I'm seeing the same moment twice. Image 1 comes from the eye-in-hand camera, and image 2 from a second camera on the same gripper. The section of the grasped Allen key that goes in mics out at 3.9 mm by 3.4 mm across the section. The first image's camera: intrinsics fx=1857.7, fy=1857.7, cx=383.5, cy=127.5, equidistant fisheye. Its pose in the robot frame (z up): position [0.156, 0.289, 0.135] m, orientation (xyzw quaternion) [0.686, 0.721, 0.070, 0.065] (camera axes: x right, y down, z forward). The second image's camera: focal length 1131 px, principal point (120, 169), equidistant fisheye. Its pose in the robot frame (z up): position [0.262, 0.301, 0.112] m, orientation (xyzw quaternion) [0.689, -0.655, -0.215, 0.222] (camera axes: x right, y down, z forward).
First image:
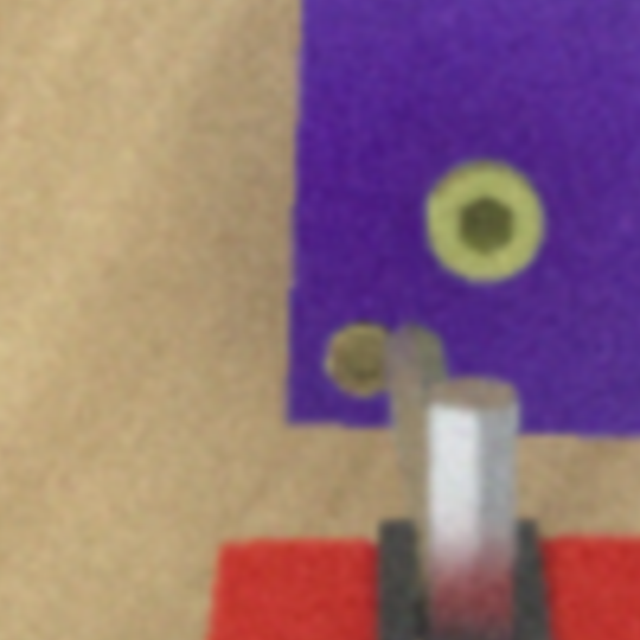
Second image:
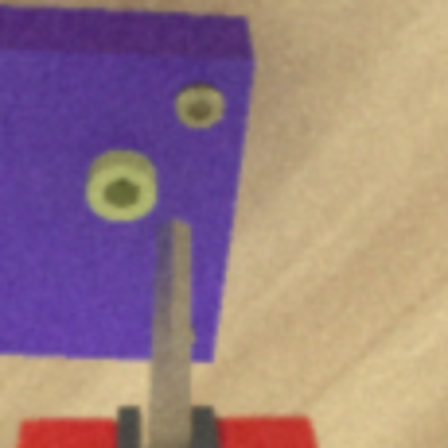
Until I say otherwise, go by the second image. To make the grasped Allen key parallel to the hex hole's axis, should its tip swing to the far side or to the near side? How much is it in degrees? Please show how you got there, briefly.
Tip at (173, 232)
20 mm back along its center line: (170, 367)
If it were straight, that would be at (180, 379)
The difference has a component of 11.2 px to the near side
At about 8.02 px/mm, that's 11.2 / 8.02 = 1.4 mm
Its rear end leans asin(1.4 / 20) = 4° that way, so its tip points to the far side
Answer: near side, 4°
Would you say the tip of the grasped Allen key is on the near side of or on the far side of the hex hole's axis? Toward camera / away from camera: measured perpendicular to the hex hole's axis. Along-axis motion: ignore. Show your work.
The second image: tip at (173, 232), hex hole at (121, 193)
The first image: tip at (412, 350), hex hole at (485, 225)
Let g be the gap along the axis, d the offset away from the second image's camera, and s the offset to the right in the second image
s ≈ 5.3 mm
In the second image it looks 3.8 mm out along the axis: 0.61 g + 0.8 d - 0.03 s = 3.8
In the first image it looks 6.5 mm out along the axis: 0.25 g - 0.95 d - 0.19 s = 6.5
Solving: g = 12.5 mm, d = -4.6 mm
Answer: near side
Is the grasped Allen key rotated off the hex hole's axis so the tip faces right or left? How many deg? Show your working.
Tip at (173, 232)
20 mm back along its center line: (170, 367)
If it were straight, that would be at (180, 379)
The difference has a component of 10.2 px left
At about 11.8 px/mm, that's 10.2 / 11.8 = 0.9 mm
Its rear end leans asin(0.9 / 20) = 3° that way, so its tip points right
Answer: right, 3°
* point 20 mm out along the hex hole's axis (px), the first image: (505, 309)
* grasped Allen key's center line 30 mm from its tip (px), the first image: (451, 585)
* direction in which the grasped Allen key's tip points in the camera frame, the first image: [-0.05, -0.26, 0.97]
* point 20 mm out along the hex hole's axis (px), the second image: (120, 318)
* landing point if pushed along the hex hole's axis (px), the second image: (170, 158)
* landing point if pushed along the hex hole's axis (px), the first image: (408, 293)
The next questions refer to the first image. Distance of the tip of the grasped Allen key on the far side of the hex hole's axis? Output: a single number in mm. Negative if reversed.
+4.0
